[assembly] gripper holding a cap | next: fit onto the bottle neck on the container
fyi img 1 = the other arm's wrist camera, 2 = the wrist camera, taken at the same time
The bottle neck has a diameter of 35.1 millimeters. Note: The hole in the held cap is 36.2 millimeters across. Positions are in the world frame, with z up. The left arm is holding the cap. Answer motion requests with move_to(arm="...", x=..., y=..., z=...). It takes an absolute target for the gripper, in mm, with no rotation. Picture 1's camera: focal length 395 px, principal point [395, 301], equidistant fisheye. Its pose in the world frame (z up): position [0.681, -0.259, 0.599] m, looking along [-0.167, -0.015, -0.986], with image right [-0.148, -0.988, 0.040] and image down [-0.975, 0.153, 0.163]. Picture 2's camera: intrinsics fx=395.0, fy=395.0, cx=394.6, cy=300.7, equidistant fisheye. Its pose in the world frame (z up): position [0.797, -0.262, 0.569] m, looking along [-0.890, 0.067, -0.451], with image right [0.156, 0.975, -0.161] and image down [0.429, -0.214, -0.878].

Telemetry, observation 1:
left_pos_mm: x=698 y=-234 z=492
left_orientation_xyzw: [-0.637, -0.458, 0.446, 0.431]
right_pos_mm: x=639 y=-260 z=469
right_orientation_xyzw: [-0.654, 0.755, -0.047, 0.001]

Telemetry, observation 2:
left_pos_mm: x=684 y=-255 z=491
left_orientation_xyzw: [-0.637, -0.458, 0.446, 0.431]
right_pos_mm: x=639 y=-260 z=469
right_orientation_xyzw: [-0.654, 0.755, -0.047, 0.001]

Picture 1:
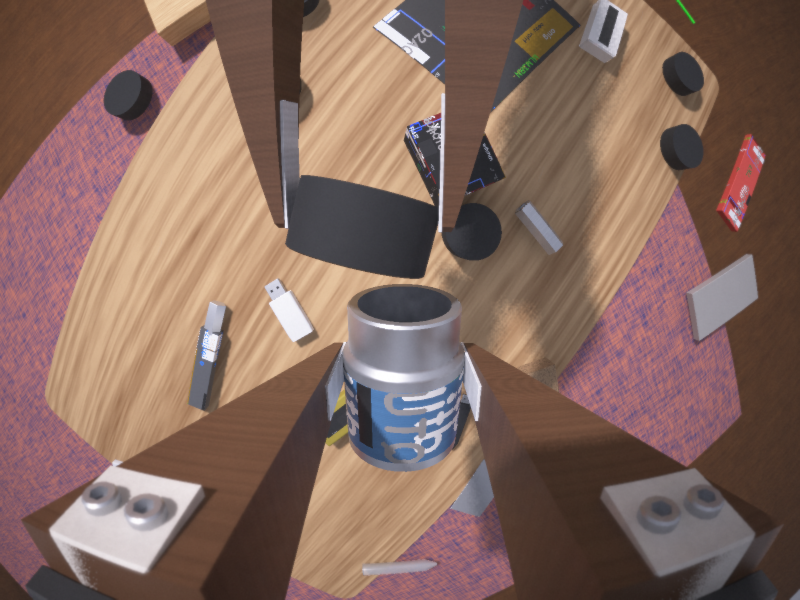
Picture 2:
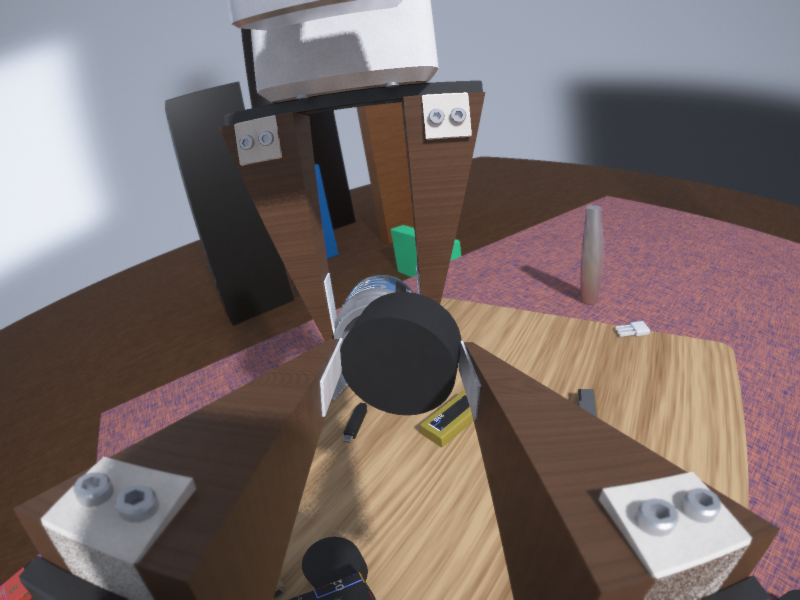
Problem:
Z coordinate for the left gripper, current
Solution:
491

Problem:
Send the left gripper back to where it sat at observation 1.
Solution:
move_to(arm="left", x=698, y=-234, z=492)
